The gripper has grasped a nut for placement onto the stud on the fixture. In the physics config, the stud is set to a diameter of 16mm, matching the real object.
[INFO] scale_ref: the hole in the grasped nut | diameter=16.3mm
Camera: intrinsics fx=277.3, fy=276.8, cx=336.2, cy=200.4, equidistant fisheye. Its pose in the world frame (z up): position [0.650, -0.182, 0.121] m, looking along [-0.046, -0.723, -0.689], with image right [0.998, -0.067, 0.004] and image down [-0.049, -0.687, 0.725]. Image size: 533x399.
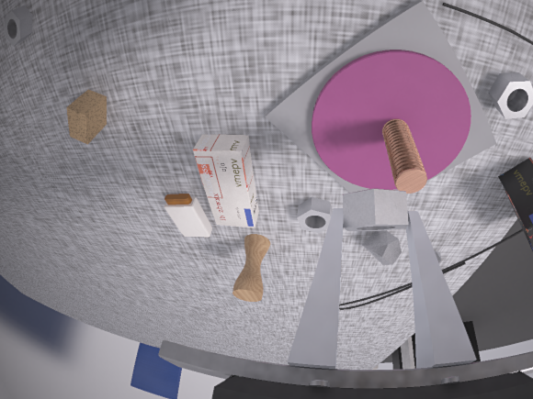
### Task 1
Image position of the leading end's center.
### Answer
(374, 196)

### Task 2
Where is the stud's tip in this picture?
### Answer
(411, 182)

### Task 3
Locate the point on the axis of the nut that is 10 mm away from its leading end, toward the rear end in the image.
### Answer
(375, 219)

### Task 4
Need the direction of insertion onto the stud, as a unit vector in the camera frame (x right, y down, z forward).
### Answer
[0.00, -0.72, 0.69]

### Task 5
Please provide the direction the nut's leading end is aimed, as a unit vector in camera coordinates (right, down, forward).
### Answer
[-0.02, -0.98, 0.20]

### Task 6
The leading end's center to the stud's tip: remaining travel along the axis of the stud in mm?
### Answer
9.9 mm

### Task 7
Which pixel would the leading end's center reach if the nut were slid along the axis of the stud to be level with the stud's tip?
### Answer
(372, 180)

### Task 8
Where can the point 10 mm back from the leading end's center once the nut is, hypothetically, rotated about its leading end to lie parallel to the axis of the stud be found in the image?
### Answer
(377, 214)

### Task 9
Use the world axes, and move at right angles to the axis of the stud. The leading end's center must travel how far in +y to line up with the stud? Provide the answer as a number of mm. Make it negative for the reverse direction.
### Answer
-2.1

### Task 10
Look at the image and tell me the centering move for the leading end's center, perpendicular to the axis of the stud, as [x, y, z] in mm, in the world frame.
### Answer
[18.3, -2.1, 0.0]

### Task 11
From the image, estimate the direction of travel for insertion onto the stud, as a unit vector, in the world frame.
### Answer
[0.00, 0.00, -1.00]

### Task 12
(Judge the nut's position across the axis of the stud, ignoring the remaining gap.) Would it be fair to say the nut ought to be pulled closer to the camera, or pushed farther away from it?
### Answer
pushed

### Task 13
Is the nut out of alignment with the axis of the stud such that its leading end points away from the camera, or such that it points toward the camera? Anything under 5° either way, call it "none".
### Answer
Toward

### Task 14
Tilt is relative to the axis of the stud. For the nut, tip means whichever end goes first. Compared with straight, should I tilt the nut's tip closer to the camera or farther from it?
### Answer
Farther from the camera.

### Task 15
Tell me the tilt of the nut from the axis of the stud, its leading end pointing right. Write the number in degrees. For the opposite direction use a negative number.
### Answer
+8
